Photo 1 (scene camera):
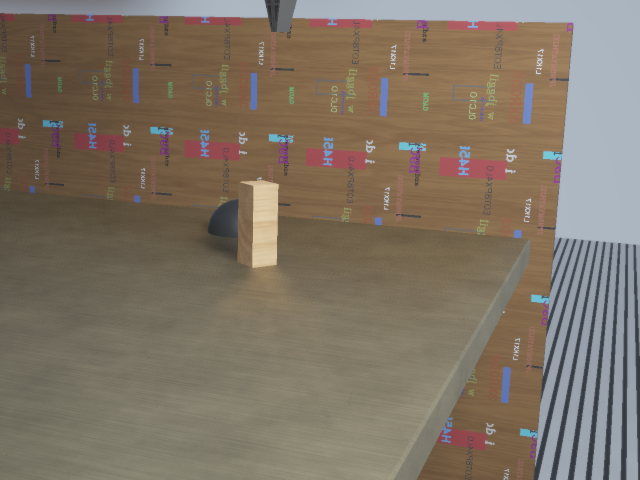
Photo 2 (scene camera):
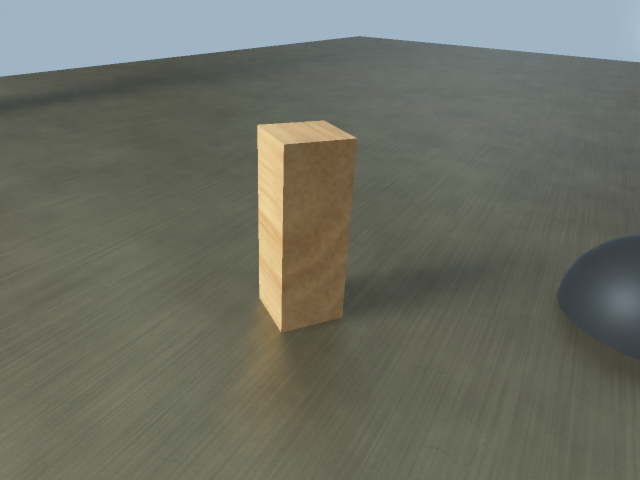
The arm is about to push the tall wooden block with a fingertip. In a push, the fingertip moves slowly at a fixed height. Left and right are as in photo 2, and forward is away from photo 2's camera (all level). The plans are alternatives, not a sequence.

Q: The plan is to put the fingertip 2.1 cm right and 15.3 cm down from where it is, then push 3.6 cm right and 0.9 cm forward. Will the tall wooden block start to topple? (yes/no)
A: yes

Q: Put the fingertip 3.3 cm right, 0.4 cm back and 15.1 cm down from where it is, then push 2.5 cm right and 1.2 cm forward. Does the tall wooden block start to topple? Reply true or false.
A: true

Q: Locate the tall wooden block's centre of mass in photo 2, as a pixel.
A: (302, 227)

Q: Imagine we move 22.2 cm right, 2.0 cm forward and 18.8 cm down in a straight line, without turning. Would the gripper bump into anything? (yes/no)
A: yes
